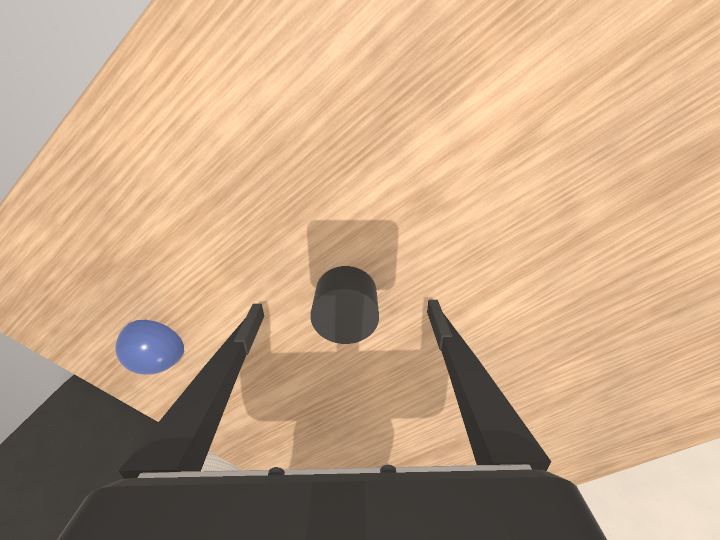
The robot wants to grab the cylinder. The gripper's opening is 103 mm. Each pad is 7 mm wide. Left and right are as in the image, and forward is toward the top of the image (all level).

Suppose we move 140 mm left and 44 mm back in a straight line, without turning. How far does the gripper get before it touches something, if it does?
About 36 mm
